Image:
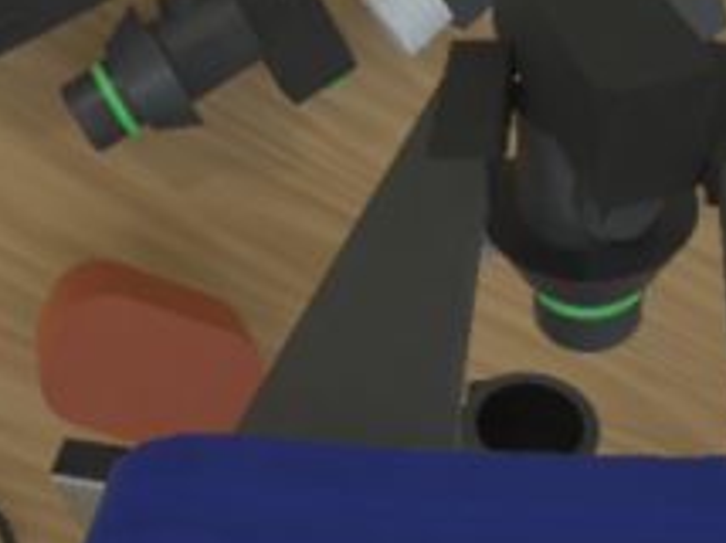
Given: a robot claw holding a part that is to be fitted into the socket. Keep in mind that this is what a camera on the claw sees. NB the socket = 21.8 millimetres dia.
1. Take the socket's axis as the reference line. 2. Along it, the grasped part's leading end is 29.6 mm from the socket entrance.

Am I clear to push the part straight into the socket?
Not yet. Swing the part's tail end 7° right, pivoting on its tip. Move the part 7 mm left and 5 mm to the near side. Then push it straight in.
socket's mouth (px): (530, 424)
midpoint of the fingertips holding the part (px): (605, 61)
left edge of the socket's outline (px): (476, 414)
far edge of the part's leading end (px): (594, 277)
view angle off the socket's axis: 37°
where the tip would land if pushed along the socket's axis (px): (568, 410)
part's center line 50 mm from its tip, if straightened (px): (630, 94)
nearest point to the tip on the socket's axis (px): (546, 327)
